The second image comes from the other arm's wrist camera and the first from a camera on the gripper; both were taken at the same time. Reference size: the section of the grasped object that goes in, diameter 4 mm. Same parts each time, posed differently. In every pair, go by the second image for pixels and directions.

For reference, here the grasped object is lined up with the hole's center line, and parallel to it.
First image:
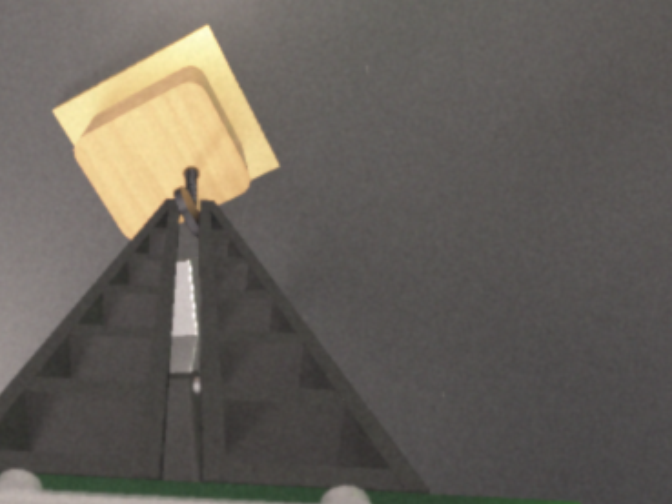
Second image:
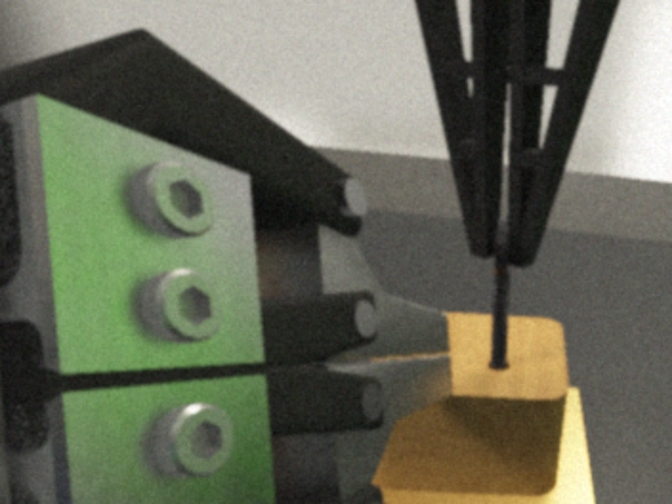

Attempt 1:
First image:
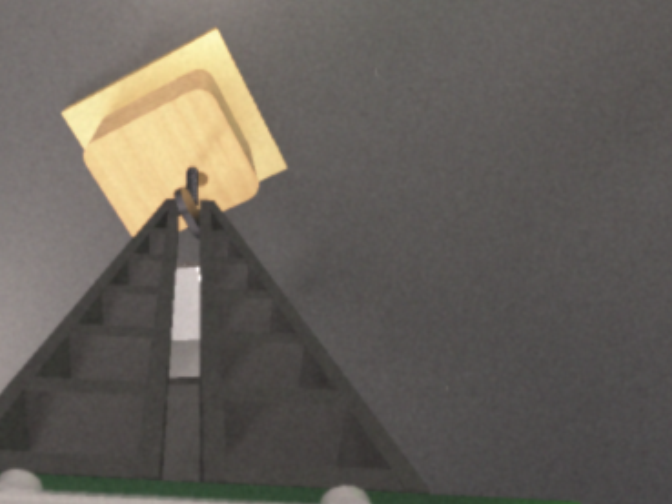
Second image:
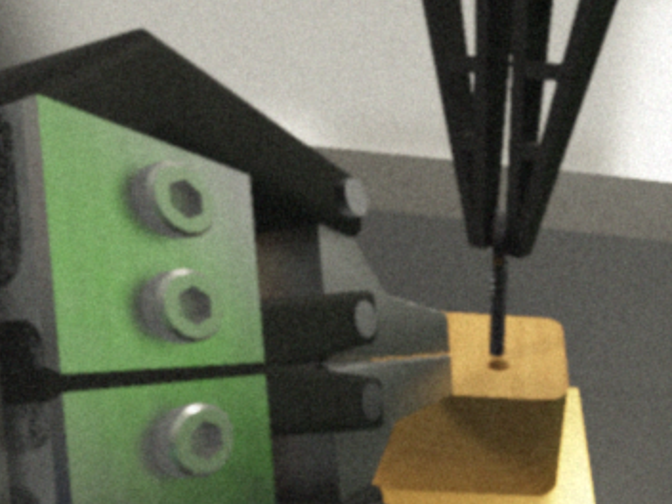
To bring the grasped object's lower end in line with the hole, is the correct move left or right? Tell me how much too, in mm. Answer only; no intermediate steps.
0.5 mm right
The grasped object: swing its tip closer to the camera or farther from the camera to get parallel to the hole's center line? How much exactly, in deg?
0°
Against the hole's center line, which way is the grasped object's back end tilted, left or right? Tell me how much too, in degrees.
0°
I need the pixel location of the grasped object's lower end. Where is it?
[496, 353]
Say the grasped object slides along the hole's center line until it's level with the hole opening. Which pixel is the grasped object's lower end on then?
[496, 356]

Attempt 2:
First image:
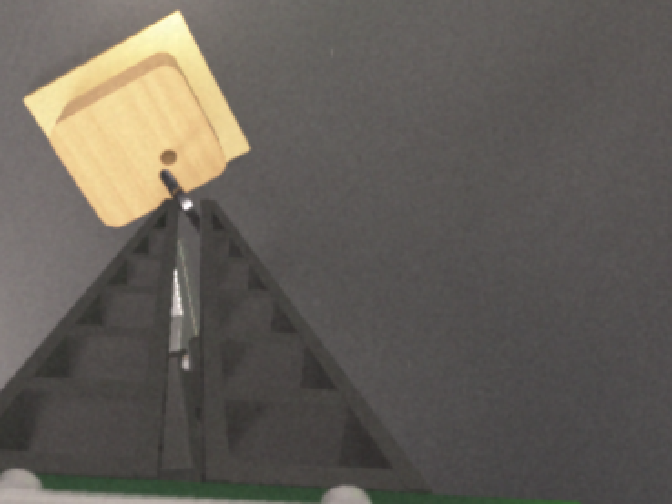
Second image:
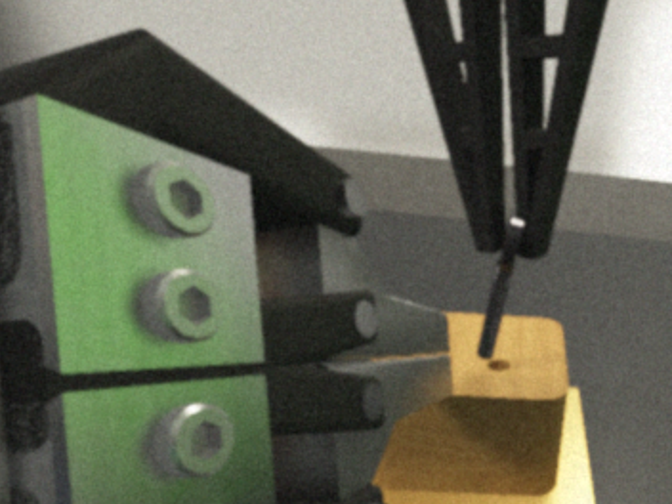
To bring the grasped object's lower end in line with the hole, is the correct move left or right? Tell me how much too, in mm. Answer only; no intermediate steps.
3.3 mm right
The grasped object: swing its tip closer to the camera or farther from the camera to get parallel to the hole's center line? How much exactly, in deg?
7° closer
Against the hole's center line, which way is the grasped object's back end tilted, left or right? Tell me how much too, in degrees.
10° right
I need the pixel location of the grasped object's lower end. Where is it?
[484, 354]
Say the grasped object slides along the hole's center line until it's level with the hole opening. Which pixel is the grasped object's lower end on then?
[484, 370]

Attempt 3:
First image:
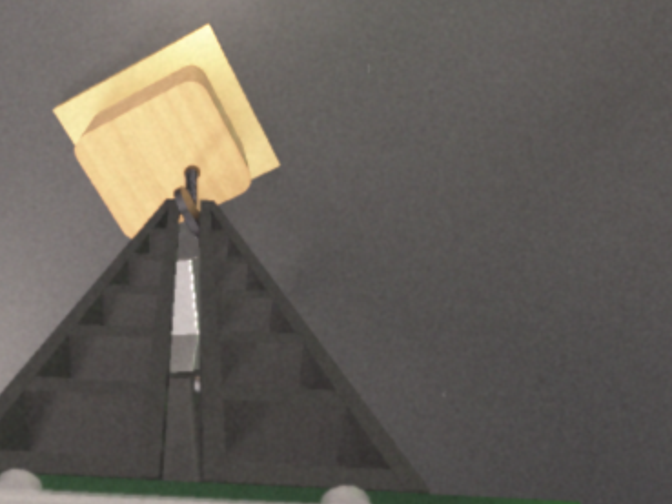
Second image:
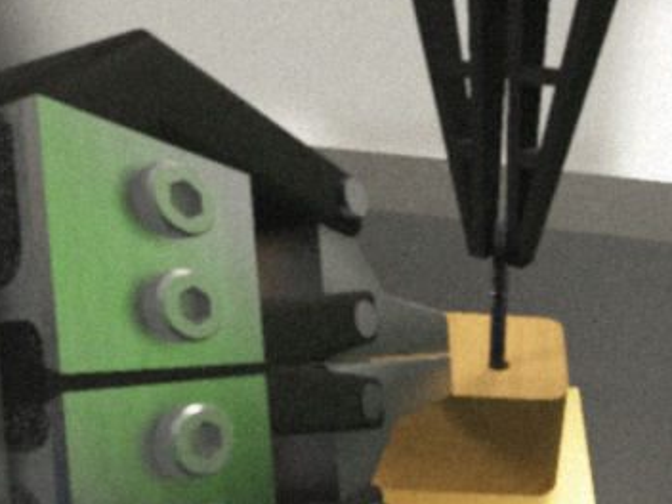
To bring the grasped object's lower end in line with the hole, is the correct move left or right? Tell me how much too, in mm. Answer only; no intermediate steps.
0.4 mm right
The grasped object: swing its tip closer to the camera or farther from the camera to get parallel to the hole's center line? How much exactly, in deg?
0°
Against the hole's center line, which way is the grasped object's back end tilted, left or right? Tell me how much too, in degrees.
0°
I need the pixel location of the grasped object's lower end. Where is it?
[496, 364]
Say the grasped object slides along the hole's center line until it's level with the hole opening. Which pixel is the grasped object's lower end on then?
[496, 365]

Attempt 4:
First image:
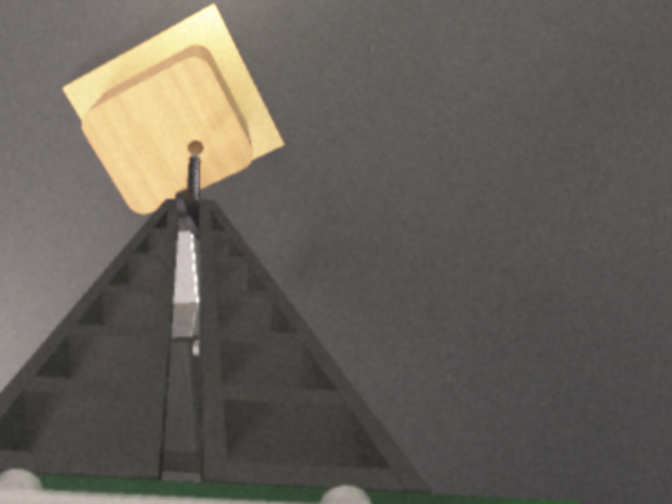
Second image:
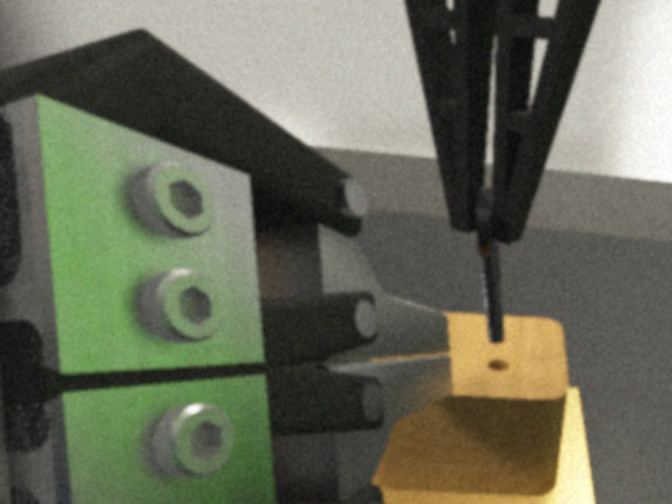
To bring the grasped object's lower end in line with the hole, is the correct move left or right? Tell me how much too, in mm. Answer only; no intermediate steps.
0.7 mm right
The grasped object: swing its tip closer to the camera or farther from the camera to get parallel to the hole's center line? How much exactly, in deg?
10° closer
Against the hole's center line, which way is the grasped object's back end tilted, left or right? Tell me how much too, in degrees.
5° left
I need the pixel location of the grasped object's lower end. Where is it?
[496, 339]
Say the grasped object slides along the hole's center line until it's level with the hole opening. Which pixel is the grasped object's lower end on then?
[495, 367]

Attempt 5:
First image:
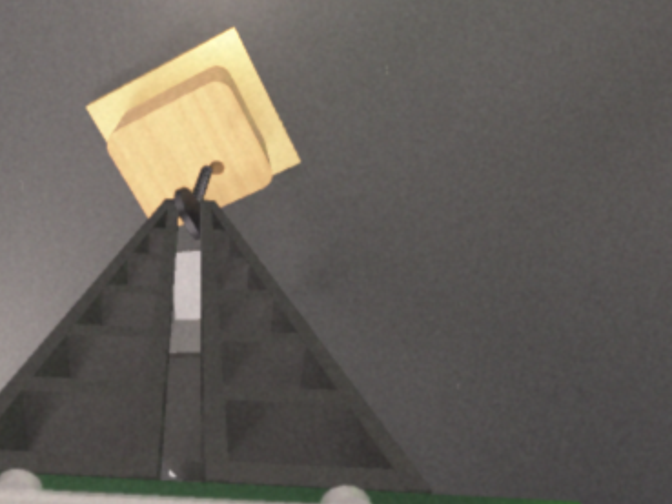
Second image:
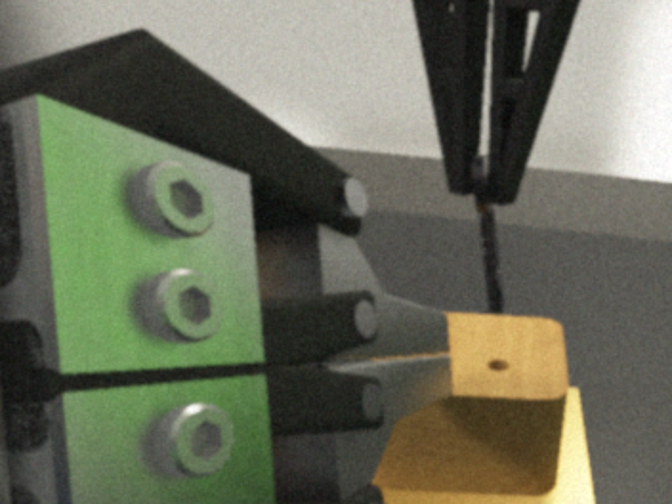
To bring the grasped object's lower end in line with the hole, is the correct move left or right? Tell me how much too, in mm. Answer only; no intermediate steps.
0.8 mm right
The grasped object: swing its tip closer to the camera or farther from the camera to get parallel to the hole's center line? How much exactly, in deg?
1° farther
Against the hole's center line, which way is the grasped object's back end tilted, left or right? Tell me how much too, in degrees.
7° left
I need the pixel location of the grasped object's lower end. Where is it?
[496, 311]
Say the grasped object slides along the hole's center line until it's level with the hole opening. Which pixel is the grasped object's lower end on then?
[495, 354]
